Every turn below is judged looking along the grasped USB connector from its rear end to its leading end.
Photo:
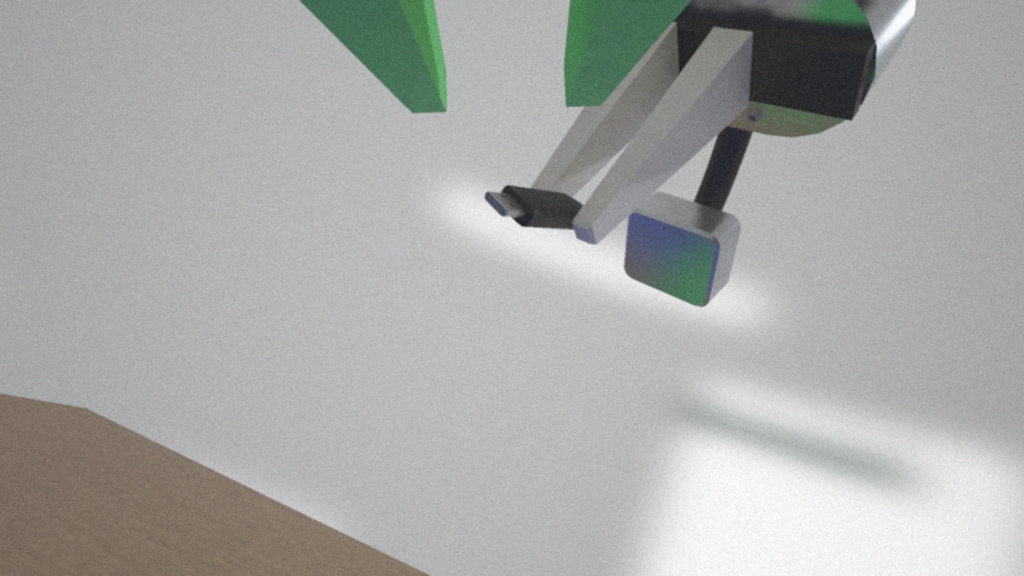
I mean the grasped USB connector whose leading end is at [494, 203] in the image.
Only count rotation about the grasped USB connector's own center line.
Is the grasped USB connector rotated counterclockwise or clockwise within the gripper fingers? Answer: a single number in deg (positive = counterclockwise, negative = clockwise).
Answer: 19
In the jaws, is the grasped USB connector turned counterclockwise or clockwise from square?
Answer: Counterclockwise
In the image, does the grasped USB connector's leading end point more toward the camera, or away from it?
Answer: Toward
